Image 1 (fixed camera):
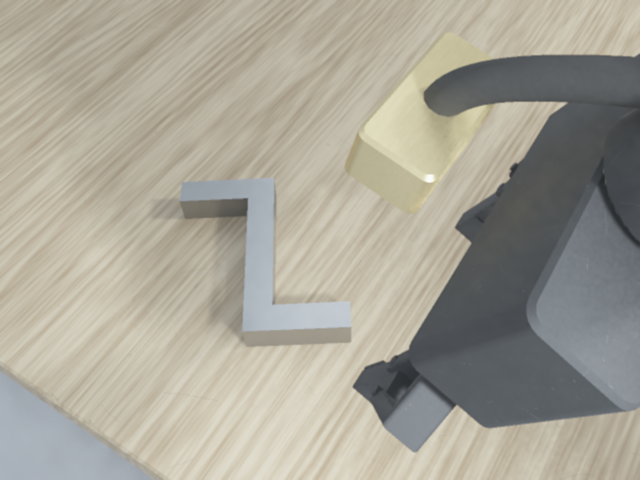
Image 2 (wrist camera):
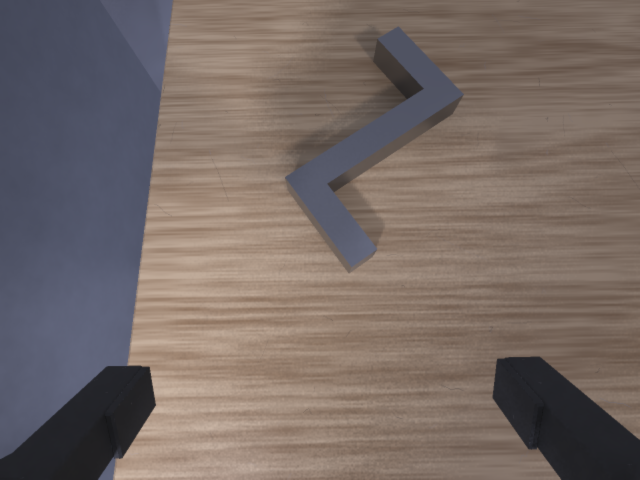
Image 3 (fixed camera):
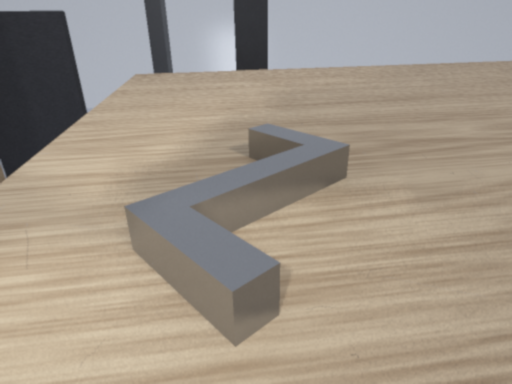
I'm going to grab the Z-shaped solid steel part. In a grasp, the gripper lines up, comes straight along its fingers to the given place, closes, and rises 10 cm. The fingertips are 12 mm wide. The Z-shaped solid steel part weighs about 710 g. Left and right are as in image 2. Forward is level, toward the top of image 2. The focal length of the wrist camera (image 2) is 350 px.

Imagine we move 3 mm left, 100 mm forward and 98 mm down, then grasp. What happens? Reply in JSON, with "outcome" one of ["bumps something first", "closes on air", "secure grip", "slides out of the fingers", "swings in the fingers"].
{"outcome": "slides out of the fingers"}

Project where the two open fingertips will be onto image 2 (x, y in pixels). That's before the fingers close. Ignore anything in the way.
(243, 188) and (392, 185)

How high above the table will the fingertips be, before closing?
21 mm
